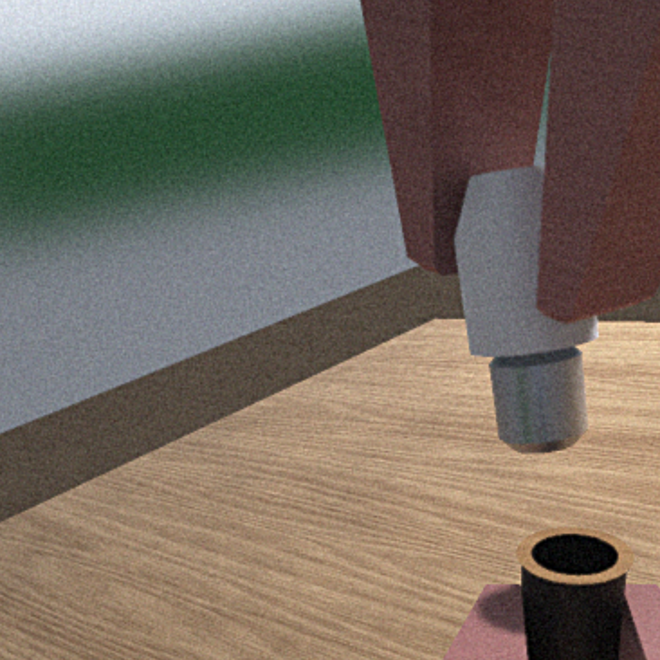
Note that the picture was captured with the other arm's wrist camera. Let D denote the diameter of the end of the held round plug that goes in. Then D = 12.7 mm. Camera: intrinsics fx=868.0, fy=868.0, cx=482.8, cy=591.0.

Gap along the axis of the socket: 17.8 mm
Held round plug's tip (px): x=544, y=445
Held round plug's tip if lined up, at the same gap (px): x=581, y=444
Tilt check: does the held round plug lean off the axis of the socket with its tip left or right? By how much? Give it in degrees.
8° right
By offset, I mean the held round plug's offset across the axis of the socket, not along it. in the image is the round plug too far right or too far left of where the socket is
too far left
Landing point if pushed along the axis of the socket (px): x=540, y=555
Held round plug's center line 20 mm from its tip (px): x=528, y=297
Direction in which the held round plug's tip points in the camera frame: [0.13, 0.91, 0.39]
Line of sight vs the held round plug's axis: 76°
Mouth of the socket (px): x=574, y=554
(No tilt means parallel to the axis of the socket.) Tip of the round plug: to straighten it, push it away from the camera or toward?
Away
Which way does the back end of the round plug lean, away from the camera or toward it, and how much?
Away from the camera, 7 degrees.
